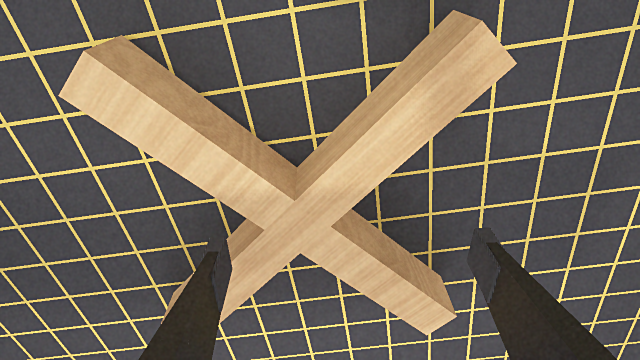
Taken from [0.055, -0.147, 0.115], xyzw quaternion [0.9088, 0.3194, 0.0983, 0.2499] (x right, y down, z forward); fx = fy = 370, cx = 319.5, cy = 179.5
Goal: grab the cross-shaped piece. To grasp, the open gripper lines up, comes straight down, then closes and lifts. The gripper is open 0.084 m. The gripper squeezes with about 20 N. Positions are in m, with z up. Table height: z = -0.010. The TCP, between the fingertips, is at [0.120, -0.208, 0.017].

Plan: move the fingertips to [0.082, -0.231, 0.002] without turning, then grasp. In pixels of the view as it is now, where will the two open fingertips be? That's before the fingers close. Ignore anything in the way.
[117, 216] and [341, 208]

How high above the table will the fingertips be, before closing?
0.012 m

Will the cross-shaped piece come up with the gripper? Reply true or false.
false
